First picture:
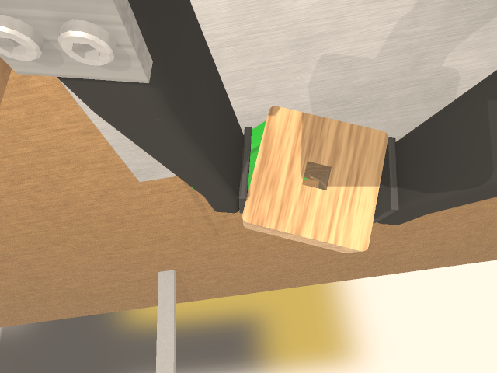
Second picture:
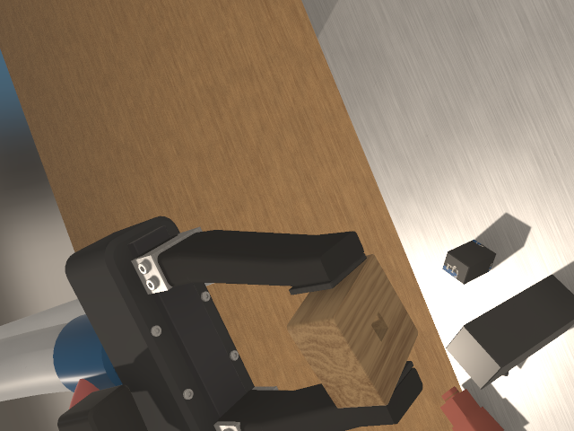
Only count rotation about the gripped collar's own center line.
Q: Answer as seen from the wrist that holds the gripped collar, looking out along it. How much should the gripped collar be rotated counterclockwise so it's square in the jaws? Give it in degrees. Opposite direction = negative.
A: 10

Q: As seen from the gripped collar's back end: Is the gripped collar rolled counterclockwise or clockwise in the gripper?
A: clockwise

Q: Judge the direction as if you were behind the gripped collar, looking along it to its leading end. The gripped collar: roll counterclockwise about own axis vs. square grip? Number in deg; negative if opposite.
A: -10

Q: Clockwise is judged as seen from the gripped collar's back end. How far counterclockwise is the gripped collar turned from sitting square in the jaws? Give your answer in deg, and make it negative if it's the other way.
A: -10
